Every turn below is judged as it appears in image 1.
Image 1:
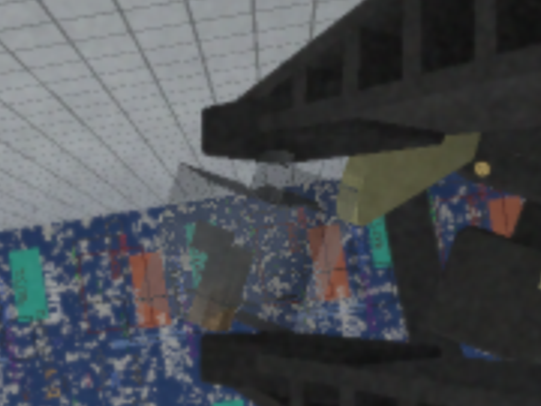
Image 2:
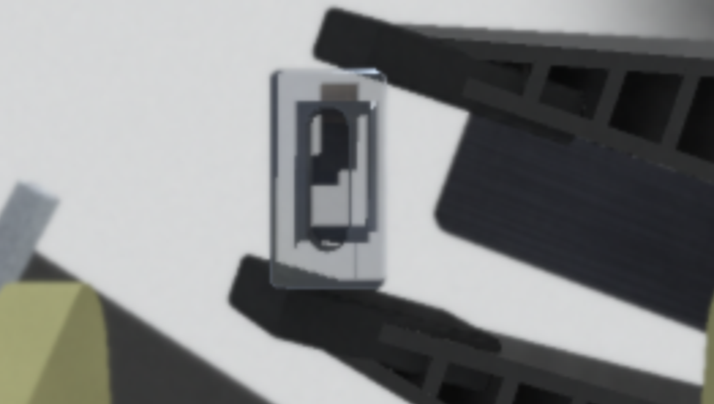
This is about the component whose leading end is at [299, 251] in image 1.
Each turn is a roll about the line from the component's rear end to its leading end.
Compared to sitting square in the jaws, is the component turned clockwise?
Yes
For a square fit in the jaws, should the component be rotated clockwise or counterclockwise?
Counterclockwise
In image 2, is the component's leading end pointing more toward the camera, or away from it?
Toward
